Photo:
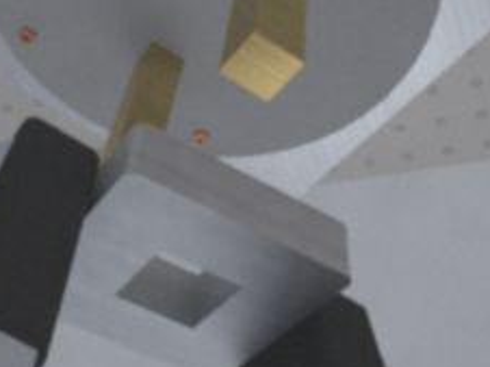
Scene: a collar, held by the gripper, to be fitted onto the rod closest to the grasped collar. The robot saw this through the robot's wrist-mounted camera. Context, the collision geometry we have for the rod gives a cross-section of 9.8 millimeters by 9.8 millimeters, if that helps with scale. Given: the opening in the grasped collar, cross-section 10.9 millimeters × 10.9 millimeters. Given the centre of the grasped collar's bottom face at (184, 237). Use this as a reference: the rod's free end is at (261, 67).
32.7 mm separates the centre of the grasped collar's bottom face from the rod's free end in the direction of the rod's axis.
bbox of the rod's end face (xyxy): [218, 32, 304, 101]
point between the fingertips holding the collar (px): (172, 263)
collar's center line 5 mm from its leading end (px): (179, 272)
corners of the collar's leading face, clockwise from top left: (140, 116), (351, 224), (218, 330), (31, 248)
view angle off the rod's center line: 37°
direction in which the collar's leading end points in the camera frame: [0.08, -0.57, 0.82]
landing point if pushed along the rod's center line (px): (217, 75)
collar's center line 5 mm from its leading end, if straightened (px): (177, 271)
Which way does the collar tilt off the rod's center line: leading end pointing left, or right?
left
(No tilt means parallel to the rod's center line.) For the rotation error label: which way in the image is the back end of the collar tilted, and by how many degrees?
Right, 3°
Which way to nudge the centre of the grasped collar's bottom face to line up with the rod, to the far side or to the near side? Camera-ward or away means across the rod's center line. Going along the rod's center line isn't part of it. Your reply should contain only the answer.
near side
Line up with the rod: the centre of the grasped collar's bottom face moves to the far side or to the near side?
near side
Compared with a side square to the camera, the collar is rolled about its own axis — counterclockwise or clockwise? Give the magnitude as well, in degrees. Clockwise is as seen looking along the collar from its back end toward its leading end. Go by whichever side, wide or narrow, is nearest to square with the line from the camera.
clockwise, 27°
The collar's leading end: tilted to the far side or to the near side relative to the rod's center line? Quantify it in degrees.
near side, 2°
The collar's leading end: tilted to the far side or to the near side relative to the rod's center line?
near side
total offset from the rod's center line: 7.4 mm
